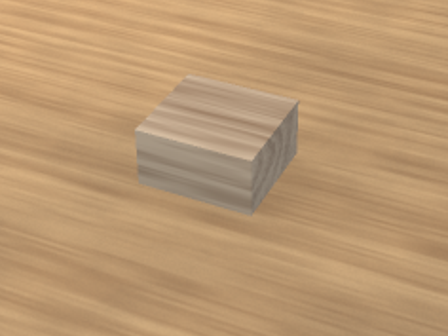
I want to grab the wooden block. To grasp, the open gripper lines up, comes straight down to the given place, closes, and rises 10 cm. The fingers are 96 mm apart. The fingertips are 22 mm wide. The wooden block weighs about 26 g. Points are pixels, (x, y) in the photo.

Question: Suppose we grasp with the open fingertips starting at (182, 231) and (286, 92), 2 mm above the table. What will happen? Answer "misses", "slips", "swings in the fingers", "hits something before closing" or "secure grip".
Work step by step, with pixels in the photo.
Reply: Way in: clear.
The fingers overlap it by 21 mm from their tips.
Width at the pads: 41 mm
Once gripped, the pads press on it head-on.
Weight: about 26 g
Center of mass: (218, 141), 5 mm horizontally from the middle of where it's gripped
The pads can hold that.
Answer: secure grip
